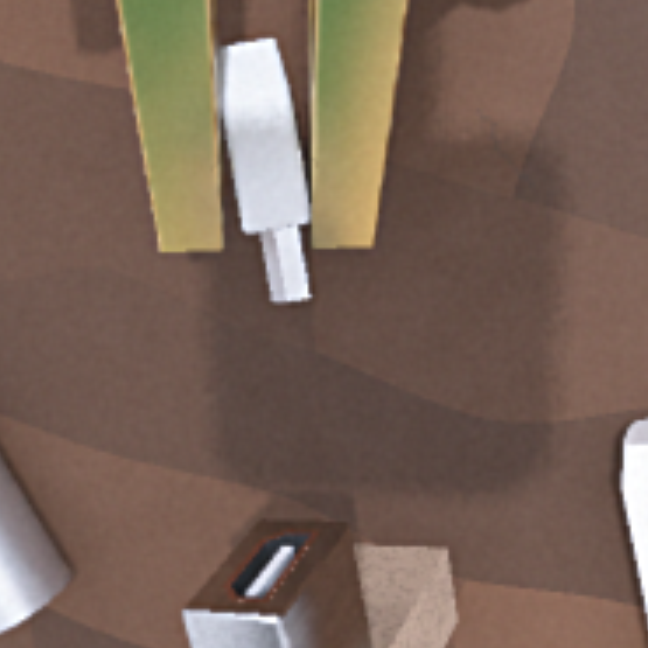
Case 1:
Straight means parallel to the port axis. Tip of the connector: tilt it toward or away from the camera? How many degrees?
Away, 8°

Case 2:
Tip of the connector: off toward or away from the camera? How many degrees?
Toward, 8°

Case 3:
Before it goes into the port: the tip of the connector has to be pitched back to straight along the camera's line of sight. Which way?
Away from the lens

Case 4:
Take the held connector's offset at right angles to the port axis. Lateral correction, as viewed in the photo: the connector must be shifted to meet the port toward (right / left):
Left

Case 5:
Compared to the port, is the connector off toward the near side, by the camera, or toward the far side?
Toward the far side, 19.6 mm.
